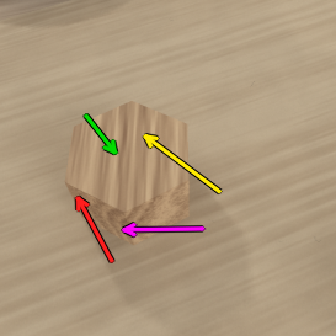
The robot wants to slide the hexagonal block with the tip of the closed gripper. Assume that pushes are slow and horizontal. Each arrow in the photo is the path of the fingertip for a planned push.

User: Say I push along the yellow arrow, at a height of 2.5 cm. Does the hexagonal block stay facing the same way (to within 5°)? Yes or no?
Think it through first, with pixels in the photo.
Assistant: The push goes from (219, 191) to (145, 136).
In the photo, it goes mostly left.
The center of mass is at (132, 172). Projected to the push's height, it's at (130, 161).
The push's line passes above the center of mass.
Pushing left, above the center of mass, turns it counterclockwise.
Answer: No
